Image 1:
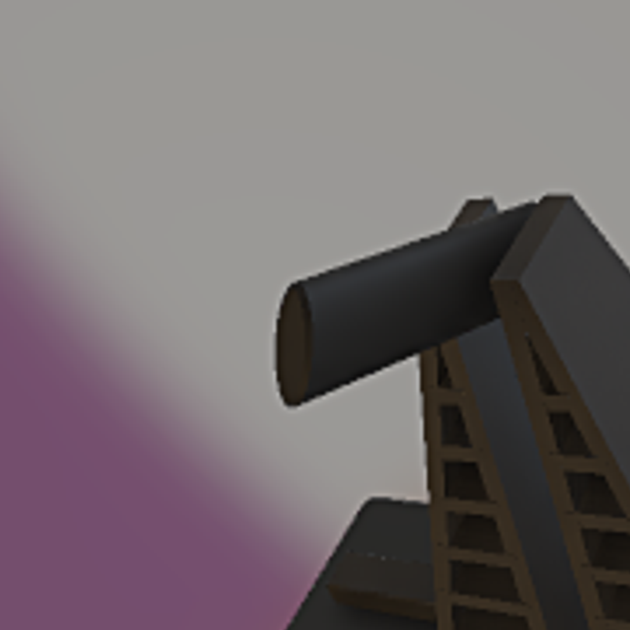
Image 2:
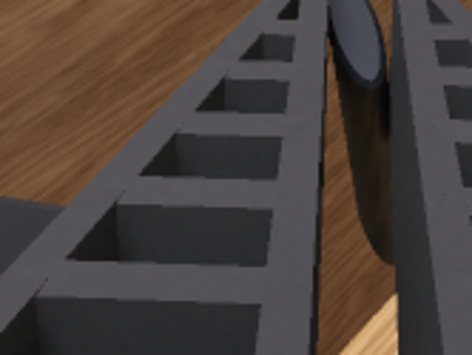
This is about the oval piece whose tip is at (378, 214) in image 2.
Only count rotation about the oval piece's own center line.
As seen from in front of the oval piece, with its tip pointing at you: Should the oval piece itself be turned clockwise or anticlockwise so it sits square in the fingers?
anticlockwise
